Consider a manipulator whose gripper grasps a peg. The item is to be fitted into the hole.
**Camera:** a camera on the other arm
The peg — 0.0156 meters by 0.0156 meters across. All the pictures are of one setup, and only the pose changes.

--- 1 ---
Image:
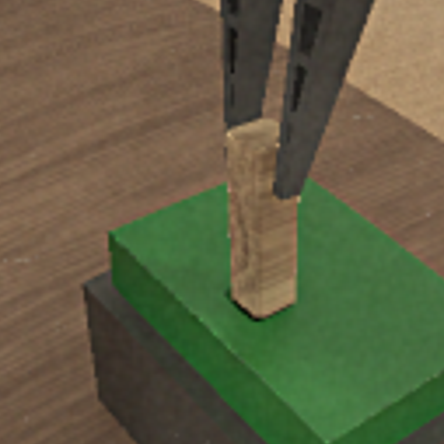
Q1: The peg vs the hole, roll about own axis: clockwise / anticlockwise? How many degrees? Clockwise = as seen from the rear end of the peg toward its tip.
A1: Clockwise, 1.9°

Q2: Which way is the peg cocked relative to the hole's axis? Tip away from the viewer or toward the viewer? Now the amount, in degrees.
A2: Toward, 4.6°

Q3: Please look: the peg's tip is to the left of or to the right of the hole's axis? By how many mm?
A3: Right, 1.3 mm
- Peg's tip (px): (263, 298)

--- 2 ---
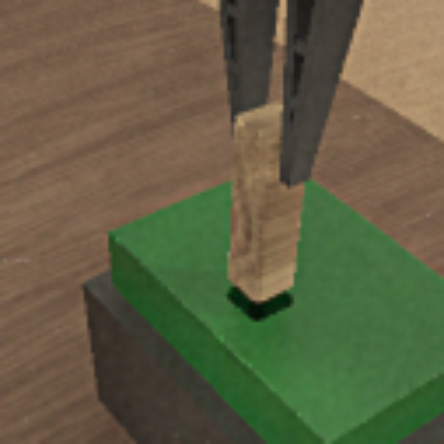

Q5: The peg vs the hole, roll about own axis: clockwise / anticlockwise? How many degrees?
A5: 0.0°

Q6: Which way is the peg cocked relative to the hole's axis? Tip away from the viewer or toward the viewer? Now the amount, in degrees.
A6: 0.0°

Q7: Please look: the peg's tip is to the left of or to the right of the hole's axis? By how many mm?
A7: 0.0 mm
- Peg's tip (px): (261, 280)

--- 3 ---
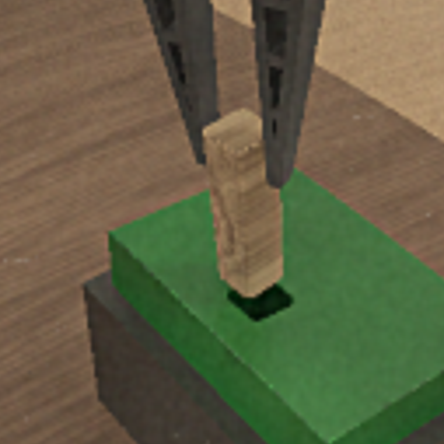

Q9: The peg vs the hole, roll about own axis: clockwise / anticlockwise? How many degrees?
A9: Anticlockwise, 3.0°

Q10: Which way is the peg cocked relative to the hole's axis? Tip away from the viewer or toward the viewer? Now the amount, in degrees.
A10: Away, 5.9°

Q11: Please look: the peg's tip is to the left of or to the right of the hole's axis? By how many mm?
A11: Left, 3.1 mm
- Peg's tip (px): (251, 275)
